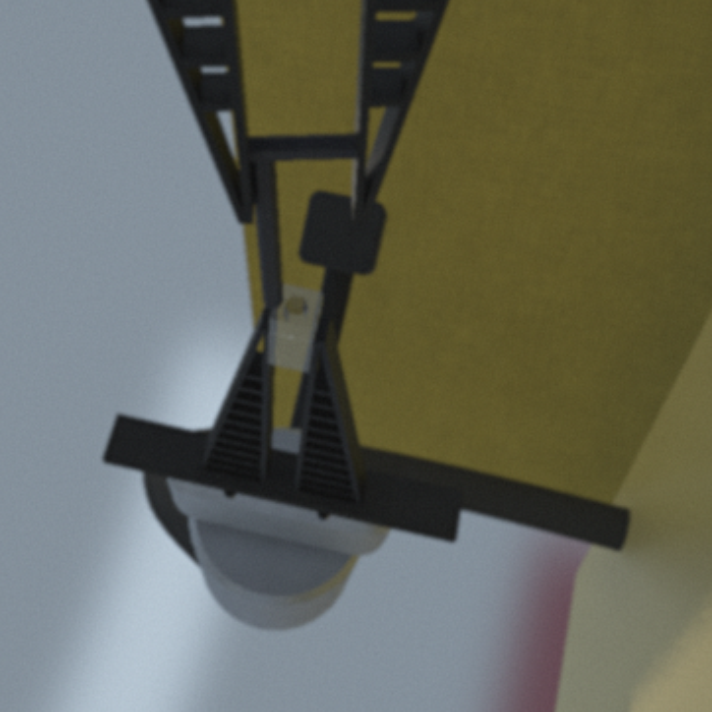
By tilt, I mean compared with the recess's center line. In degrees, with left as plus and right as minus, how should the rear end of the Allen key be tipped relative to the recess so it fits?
-4°
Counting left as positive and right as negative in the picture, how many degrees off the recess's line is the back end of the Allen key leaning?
4°
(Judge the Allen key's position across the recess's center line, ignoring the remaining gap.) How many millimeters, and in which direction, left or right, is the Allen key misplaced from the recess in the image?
5 mm, left
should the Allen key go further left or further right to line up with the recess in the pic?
further right
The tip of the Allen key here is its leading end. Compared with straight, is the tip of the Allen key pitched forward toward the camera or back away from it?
The tip is pitched forward toward the camera.
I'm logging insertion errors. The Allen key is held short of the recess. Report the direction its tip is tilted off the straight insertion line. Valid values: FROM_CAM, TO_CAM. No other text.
TO_CAM
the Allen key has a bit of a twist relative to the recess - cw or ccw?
ccw
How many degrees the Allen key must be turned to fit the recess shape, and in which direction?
13° clockwise
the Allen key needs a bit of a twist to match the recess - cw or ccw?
cw
